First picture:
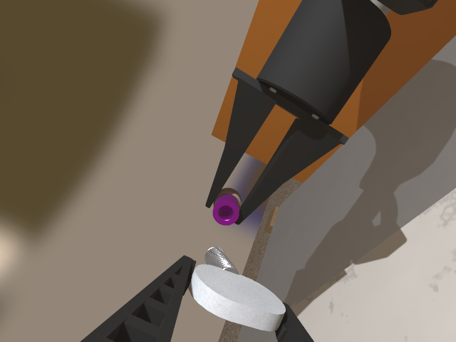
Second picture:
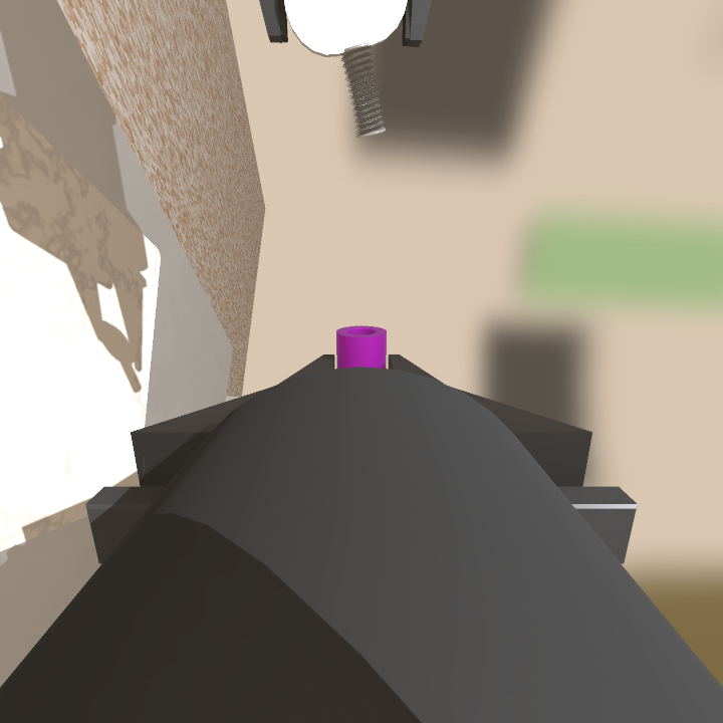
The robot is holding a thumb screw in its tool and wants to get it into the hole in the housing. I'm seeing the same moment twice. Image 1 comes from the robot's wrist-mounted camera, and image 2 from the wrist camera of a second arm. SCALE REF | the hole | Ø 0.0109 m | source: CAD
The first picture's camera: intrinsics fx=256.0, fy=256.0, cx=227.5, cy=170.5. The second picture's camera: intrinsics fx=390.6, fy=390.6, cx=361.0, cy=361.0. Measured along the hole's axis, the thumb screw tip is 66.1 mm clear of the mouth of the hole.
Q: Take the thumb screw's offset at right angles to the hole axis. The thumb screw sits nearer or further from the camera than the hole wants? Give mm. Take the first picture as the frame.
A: Nearer, 3.5 mm.

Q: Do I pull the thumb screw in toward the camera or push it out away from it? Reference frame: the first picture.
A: Push it out away from the camera, 3.5 mm.

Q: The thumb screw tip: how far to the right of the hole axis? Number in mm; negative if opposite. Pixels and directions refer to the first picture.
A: -2.0

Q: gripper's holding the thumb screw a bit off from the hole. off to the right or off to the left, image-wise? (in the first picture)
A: to the left

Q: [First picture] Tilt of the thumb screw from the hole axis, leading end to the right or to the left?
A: Left

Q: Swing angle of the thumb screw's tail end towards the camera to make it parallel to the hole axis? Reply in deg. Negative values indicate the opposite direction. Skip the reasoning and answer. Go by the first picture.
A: -10.2
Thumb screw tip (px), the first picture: (214, 256)
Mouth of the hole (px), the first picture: (225, 213)
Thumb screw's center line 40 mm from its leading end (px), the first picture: (242, 305)
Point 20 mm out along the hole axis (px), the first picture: (224, 224)
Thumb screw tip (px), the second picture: (371, 134)
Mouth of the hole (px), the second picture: (361, 331)
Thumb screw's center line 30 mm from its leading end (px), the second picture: (349, 15)
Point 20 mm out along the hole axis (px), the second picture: (361, 277)
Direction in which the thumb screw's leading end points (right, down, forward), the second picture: [0.22, 0.82, 0.53]
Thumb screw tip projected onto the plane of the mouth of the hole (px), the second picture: (369, 332)
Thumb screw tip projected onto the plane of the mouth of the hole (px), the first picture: (223, 208)

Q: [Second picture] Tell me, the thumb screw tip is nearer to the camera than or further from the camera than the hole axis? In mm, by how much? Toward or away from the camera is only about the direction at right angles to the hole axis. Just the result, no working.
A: Nearer, 2.5 mm

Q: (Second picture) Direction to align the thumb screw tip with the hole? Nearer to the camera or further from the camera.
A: Further
